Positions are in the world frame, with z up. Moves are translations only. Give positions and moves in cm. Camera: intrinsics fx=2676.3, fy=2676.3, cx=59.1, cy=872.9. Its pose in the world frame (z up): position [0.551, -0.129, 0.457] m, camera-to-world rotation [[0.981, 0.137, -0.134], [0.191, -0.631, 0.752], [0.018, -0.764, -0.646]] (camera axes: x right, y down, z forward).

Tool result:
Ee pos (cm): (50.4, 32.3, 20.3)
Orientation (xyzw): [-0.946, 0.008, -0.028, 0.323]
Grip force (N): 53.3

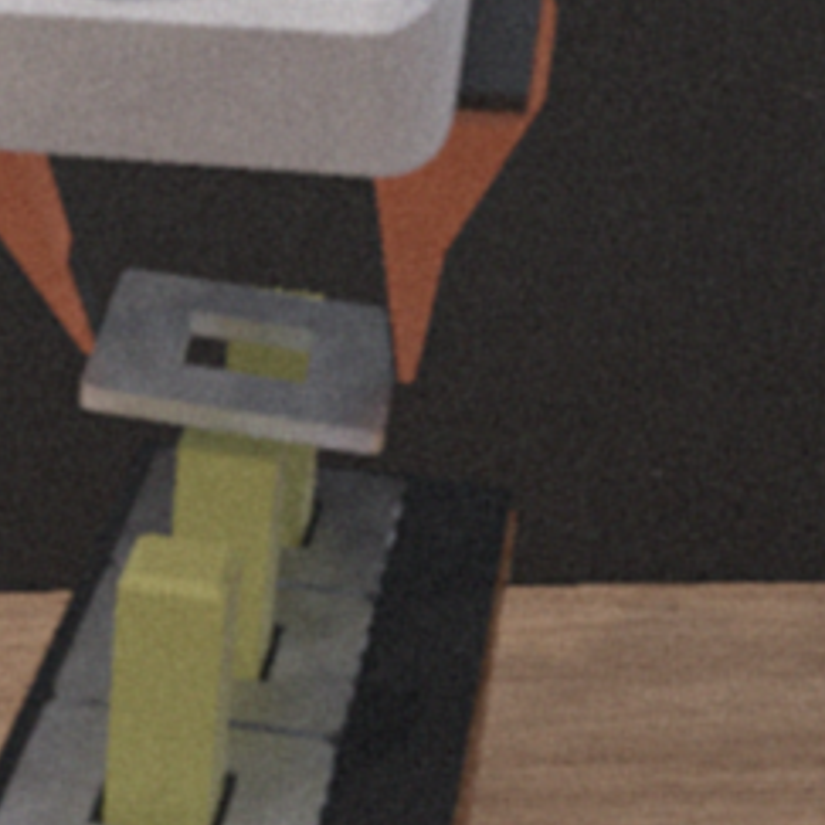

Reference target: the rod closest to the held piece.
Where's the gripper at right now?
(50.4, 32.3, 20.3)
